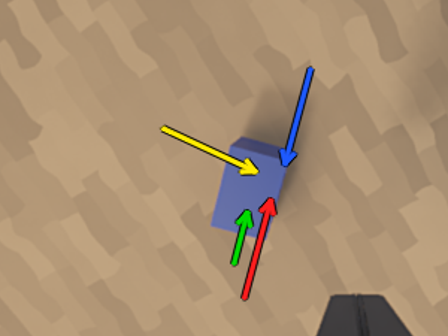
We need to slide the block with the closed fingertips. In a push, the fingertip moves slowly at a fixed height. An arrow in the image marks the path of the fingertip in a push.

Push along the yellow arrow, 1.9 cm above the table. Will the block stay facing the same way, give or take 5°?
No.
